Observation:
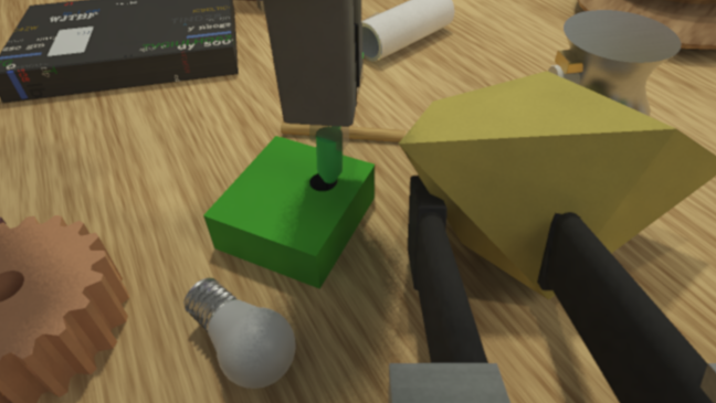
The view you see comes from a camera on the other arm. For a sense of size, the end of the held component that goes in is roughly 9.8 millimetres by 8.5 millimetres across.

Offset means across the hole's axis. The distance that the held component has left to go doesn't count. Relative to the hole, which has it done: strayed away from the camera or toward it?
toward

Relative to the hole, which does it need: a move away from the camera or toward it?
away

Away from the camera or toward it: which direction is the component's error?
Toward the camera.

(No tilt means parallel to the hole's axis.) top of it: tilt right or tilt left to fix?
left

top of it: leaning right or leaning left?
right

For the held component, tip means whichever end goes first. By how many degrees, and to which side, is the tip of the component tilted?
3.0° to the left

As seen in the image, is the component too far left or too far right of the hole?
Too far right

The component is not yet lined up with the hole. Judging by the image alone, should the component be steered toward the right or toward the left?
Toward the left

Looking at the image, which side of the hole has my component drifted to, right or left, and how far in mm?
Right, 2 mm
